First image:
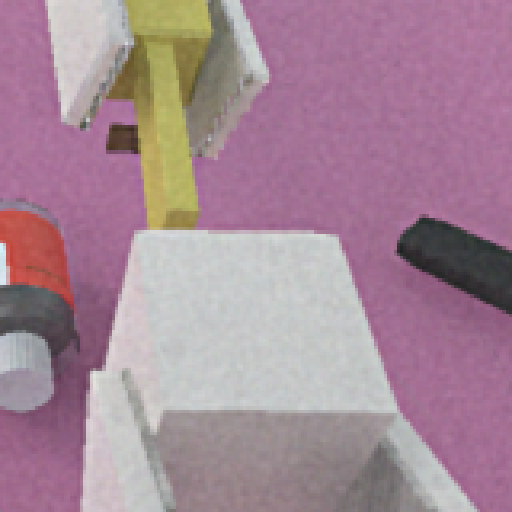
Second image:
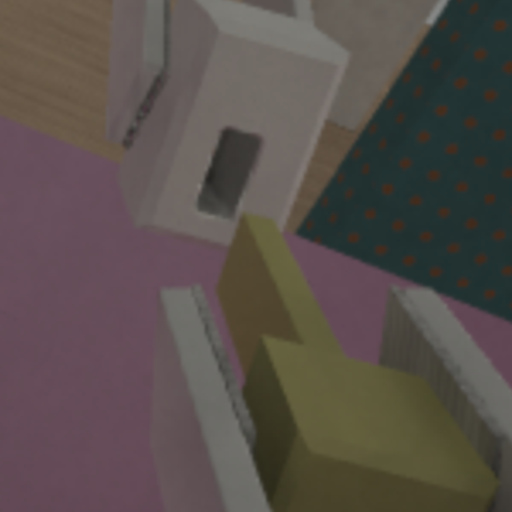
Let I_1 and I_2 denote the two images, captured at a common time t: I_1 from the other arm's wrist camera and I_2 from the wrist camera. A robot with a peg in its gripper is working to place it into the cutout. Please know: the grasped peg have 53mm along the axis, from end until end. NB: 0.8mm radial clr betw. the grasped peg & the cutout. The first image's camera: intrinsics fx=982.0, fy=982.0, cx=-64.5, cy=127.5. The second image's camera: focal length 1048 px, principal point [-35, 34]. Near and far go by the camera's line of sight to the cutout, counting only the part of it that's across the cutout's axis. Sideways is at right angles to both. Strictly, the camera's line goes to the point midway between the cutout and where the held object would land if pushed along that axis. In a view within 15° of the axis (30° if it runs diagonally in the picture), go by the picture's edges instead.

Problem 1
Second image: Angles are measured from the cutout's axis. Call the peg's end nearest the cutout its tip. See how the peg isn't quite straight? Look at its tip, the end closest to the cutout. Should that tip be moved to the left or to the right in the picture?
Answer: Left

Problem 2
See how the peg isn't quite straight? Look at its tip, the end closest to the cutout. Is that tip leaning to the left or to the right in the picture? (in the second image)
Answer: Right

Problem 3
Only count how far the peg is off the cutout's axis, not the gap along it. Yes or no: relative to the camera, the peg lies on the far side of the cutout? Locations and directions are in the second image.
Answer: Yes

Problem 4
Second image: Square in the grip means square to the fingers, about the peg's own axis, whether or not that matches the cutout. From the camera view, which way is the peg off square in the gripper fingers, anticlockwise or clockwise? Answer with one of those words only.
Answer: clockwise

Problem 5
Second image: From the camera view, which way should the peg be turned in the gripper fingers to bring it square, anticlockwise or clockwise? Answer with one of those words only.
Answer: anticlockwise

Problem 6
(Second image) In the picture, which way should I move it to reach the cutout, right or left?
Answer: right

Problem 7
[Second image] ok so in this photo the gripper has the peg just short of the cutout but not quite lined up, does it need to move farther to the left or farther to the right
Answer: farther to the right

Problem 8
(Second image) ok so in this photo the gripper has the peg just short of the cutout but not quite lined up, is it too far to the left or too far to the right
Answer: too far to the left
